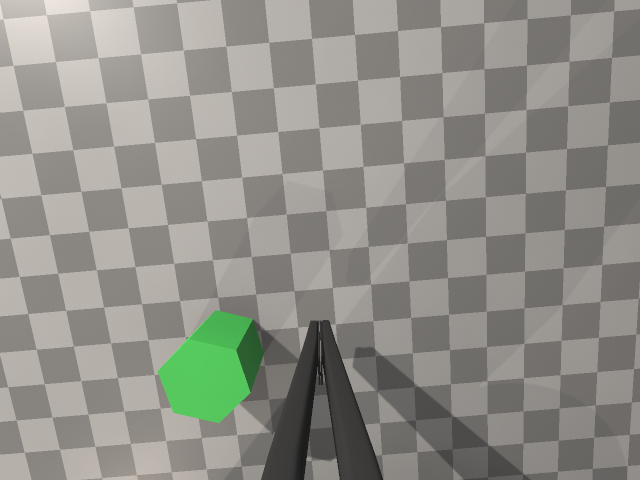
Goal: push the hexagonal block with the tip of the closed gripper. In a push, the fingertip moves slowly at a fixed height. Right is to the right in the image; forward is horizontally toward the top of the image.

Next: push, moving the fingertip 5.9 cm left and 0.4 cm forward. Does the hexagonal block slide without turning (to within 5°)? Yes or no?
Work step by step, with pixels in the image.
The push goes from (319, 332) to (206, 326).
In the image, it goes mostly left.
The center of mass is at (217, 361).
The push's line passes above the center of mass.
Pushing left, above the center of mass, turns it counterclockwise.
Answer: No
